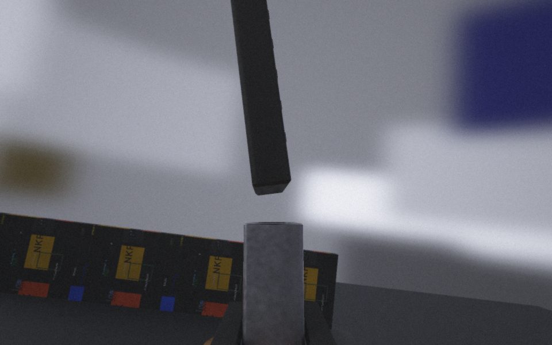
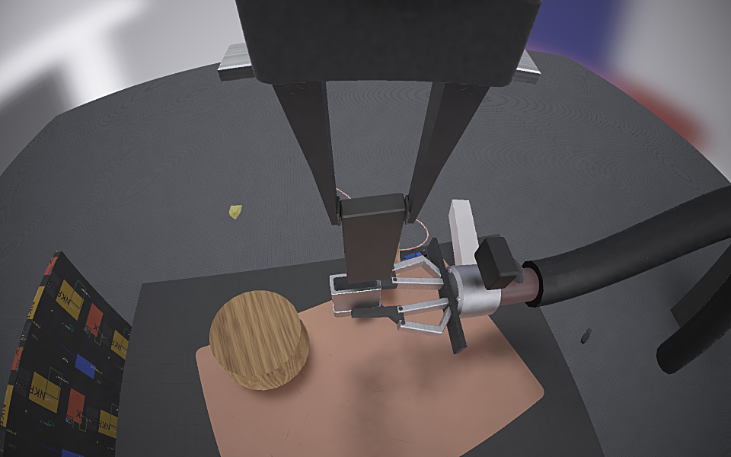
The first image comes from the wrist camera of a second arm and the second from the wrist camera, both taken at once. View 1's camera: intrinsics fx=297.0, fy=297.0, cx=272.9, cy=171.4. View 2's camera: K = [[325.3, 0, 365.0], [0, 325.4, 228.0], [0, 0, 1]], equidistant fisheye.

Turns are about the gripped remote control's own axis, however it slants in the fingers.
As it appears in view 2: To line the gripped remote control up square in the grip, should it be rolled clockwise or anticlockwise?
Clockwise

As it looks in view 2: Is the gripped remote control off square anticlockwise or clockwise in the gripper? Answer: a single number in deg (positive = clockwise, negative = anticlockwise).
-7

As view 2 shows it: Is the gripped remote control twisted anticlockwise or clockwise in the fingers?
Anticlockwise

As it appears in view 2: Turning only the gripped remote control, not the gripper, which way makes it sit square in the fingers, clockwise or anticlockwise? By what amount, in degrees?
7° clockwise

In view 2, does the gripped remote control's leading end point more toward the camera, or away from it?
Away
